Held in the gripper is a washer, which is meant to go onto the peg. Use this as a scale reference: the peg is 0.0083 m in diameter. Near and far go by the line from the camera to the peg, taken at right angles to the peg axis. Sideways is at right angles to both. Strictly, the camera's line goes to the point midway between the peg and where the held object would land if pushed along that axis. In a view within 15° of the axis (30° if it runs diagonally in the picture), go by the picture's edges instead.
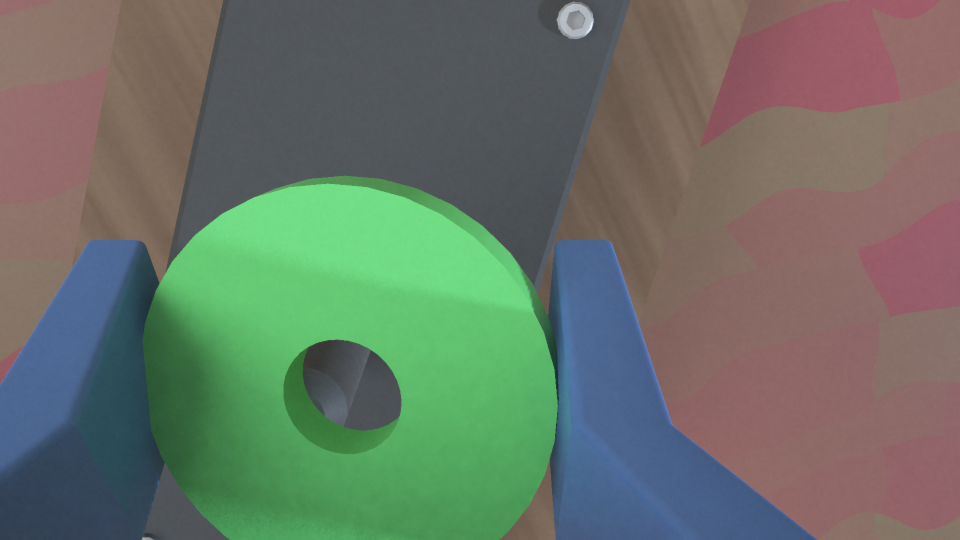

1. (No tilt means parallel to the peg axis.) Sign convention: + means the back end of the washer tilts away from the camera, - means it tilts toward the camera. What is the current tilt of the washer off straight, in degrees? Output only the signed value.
+4

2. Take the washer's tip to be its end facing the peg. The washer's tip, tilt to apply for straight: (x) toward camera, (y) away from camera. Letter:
y

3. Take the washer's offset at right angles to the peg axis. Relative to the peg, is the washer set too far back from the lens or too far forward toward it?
Too far forward toward the lens, 10.9 mm.

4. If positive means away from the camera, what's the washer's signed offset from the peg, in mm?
-10.9 mm

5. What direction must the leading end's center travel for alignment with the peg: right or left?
left
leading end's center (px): (357, 377)
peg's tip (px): (300, 416)
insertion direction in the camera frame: [0.00, -0.24, 0.97]
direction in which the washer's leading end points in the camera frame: [0.15, -0.24, 0.96]
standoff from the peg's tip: 12.6 mm
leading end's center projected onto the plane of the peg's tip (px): (375, 328)
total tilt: 9 deg
